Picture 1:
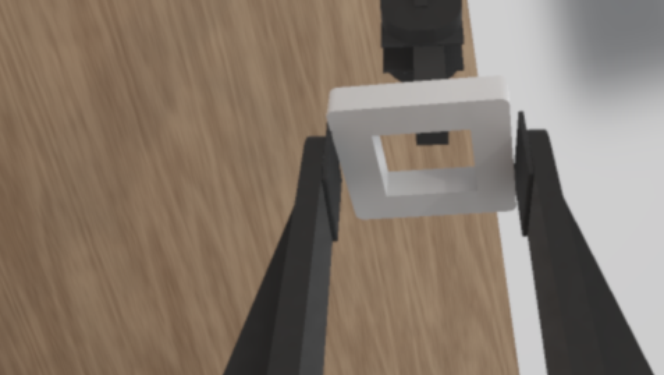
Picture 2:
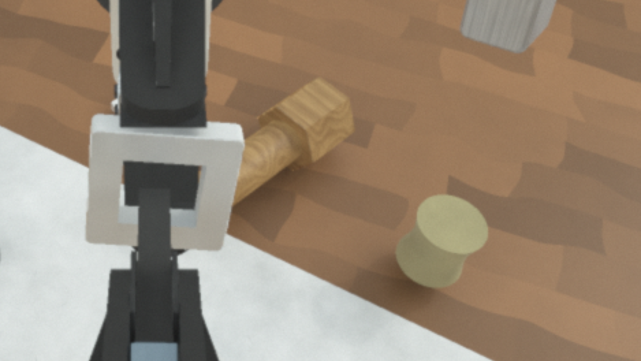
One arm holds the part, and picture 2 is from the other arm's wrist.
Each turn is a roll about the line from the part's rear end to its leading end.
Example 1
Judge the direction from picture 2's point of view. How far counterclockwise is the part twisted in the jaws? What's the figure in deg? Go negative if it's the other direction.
-5

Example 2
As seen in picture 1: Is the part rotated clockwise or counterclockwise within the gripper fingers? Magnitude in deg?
counterclockwise, 5°

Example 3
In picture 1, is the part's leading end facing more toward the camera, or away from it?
away

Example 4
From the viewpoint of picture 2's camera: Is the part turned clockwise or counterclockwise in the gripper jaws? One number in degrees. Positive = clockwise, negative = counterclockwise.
5

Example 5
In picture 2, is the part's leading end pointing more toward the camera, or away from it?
toward
